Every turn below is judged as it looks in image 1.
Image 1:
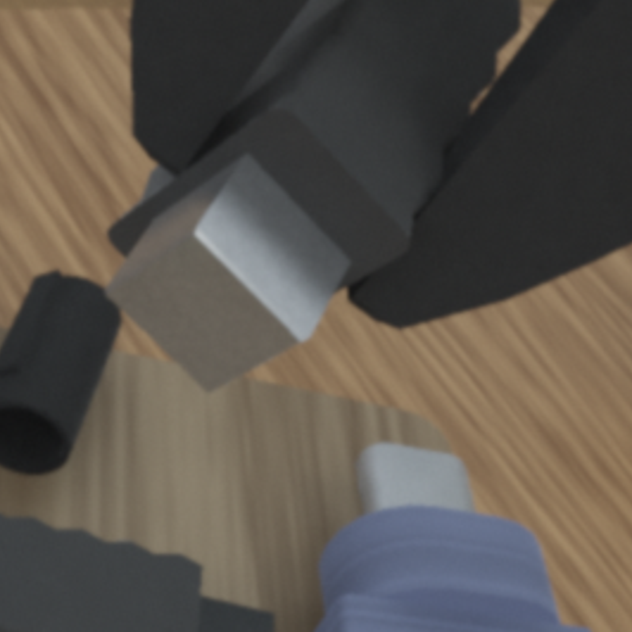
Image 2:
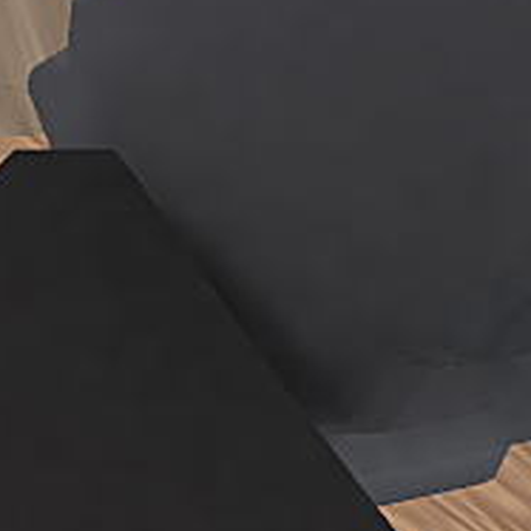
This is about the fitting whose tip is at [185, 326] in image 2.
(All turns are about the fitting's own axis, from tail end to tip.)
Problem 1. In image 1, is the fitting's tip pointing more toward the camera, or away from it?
toward
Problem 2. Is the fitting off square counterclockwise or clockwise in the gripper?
clockwise
